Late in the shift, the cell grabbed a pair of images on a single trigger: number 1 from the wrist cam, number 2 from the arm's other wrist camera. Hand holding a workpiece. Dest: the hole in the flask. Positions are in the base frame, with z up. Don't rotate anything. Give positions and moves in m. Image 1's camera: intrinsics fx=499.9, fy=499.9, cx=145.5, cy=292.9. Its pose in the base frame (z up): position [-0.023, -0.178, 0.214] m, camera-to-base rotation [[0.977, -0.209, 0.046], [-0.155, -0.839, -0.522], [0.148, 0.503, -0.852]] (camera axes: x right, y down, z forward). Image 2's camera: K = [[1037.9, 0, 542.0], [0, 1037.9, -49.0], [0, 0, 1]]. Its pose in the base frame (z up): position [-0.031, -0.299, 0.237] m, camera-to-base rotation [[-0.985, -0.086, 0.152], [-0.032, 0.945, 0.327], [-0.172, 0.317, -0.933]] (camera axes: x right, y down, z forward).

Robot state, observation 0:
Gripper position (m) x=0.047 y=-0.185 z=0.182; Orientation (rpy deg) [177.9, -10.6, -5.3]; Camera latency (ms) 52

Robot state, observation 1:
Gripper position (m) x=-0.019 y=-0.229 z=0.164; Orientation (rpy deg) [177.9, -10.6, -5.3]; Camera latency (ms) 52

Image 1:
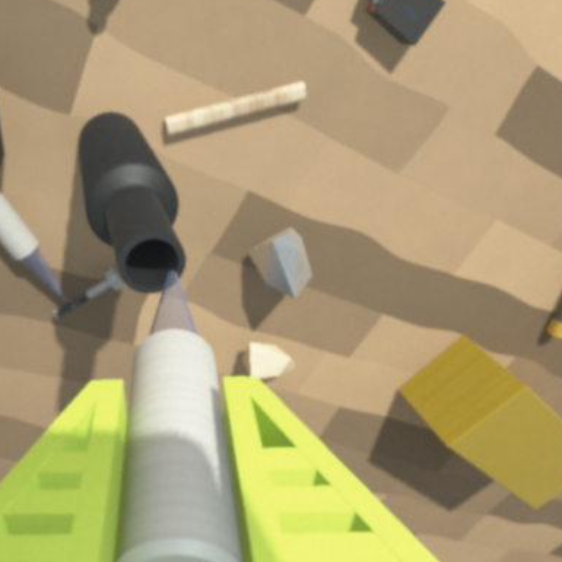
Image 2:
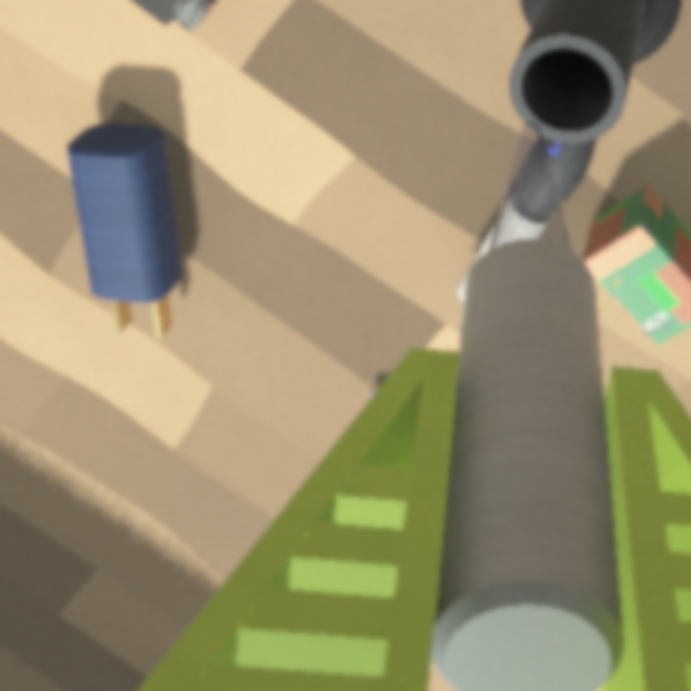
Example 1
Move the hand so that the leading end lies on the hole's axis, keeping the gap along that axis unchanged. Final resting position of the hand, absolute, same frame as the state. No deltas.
x=-0.022 y=-0.230 z=0.164

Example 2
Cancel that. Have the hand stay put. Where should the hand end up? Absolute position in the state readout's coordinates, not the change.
x=-0.019 y=-0.229 z=0.164

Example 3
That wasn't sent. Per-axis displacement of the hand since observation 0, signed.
x=-0.066 y=-0.044 z=-0.018
